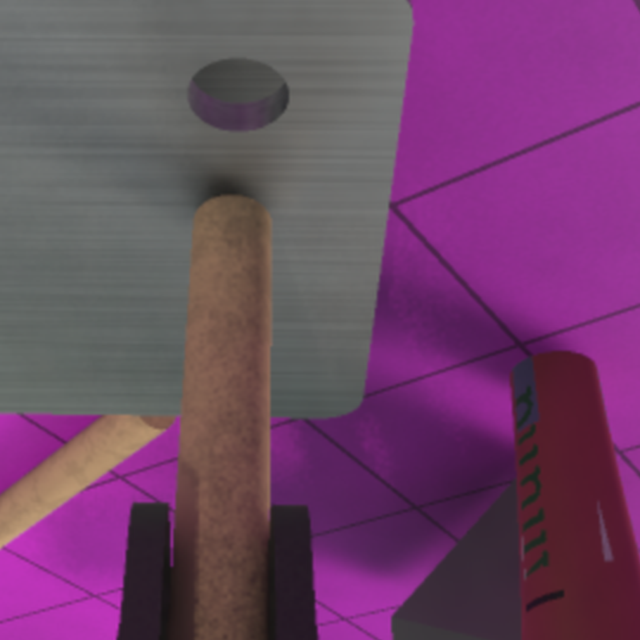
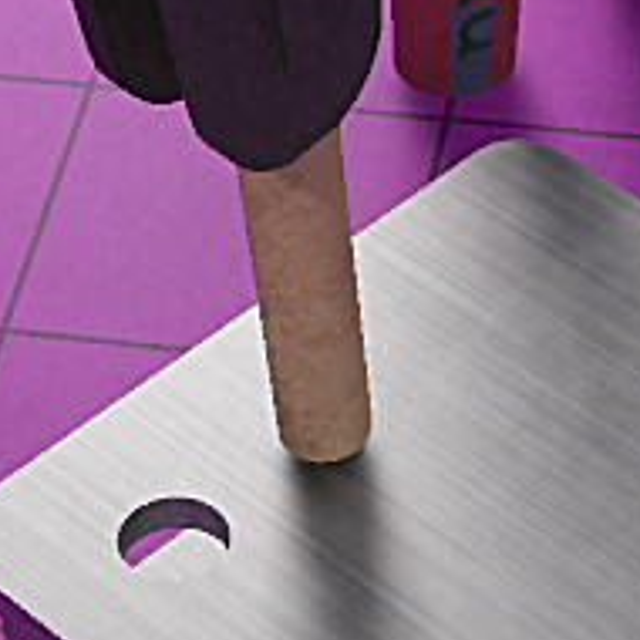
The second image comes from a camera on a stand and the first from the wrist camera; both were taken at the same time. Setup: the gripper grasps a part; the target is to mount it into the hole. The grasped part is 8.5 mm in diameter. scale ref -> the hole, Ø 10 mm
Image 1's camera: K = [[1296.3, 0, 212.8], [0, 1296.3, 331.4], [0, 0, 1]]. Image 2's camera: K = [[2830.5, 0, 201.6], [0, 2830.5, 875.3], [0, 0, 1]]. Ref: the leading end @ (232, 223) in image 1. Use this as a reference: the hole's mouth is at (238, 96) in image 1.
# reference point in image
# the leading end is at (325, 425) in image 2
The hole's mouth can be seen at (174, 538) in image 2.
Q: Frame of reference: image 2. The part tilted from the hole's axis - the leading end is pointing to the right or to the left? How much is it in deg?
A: right, 5 degrees
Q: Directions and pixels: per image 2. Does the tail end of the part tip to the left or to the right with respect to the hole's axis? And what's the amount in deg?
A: left, 5 degrees
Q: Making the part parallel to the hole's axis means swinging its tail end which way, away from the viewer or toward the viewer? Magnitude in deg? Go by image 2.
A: away, 4 degrees
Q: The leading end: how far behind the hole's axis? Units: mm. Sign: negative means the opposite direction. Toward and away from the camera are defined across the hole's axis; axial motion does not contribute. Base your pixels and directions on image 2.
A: +11.5
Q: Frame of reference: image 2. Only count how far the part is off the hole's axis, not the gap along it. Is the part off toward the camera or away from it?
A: away
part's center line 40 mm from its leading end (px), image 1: (221, 541)
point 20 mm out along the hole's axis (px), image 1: (233, 258)
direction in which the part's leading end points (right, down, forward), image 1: [0.03, -0.76, 0.65]
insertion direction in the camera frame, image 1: [0.03, -0.82, 0.57]
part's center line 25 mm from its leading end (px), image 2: (297, 223)
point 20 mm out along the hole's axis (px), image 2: (160, 369)
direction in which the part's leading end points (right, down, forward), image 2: [0.13, 0.53, 0.84]
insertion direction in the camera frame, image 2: [0.05, 0.59, 0.80]
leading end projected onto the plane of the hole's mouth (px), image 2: (325, 436)
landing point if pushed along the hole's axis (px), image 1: (232, 214)
